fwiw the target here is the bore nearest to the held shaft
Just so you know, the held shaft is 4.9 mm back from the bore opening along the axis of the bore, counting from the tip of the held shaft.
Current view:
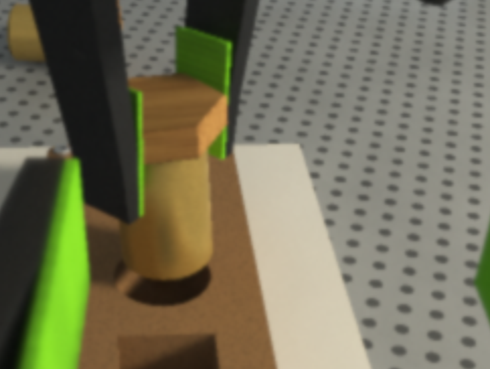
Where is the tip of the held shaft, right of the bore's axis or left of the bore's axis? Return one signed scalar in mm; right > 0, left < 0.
+1.7

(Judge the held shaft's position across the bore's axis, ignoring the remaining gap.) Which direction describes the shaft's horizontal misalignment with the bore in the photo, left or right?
Right

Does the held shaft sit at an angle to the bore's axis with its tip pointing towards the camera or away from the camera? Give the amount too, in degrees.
0.8 deg towards

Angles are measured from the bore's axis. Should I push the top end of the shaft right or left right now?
Right

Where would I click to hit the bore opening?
(162, 274)

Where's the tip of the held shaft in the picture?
(168, 256)

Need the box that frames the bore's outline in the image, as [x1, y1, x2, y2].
[114, 245, 211, 306]

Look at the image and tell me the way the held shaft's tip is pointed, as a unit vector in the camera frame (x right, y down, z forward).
[0.06, 0.79, 0.61]

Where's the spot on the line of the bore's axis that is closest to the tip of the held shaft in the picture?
(162, 262)

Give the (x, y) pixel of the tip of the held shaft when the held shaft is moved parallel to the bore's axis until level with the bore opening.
(167, 268)
